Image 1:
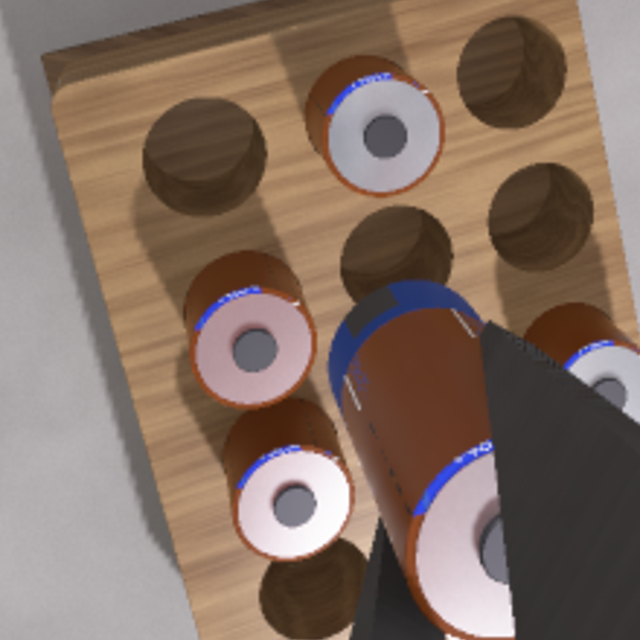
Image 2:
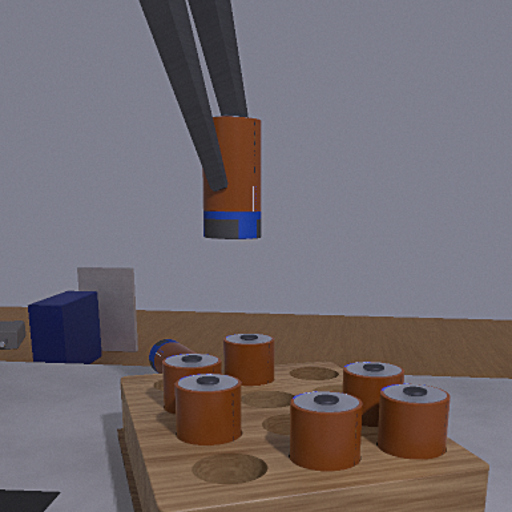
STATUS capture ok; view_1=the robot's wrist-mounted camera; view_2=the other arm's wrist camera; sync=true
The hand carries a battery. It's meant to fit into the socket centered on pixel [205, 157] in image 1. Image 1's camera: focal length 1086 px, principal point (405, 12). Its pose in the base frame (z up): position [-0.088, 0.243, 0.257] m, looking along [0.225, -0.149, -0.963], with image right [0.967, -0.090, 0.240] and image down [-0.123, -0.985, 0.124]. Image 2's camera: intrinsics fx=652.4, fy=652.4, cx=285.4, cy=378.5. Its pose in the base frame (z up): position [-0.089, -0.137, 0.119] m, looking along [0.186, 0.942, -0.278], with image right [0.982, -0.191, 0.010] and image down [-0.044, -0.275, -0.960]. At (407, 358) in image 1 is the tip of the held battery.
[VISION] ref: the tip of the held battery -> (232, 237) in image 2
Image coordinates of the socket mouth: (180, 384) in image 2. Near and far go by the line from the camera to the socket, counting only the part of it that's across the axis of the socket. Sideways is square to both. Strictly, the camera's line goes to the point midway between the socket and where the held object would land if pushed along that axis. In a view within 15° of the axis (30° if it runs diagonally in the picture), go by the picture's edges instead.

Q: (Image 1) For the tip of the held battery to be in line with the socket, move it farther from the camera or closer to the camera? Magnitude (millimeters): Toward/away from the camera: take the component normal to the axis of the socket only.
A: Closer, 24.2 mm
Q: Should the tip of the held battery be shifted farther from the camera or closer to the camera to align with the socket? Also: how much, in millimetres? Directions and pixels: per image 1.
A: Closer, 24.2 mm
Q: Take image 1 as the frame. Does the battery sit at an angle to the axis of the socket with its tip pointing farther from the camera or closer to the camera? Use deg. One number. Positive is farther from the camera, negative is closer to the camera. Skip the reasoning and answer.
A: 0
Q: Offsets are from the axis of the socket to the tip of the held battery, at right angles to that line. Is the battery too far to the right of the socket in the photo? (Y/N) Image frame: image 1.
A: Y
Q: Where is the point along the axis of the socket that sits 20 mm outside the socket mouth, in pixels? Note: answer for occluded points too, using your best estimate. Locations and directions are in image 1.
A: (211, 182)
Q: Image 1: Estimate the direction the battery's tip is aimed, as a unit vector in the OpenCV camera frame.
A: [-0.24, -0.12, 0.96]
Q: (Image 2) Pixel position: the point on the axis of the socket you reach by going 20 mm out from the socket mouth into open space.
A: (178, 345)
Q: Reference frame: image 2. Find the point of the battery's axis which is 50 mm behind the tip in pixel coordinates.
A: (231, 119)
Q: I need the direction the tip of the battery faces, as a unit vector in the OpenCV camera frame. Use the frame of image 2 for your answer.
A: [-0.01, 0.96, 0.27]
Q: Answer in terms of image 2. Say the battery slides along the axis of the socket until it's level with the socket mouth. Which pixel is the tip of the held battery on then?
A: (234, 392)
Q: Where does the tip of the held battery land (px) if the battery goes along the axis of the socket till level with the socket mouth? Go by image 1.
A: (328, 217)
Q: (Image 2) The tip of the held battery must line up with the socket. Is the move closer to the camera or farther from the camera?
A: Farther
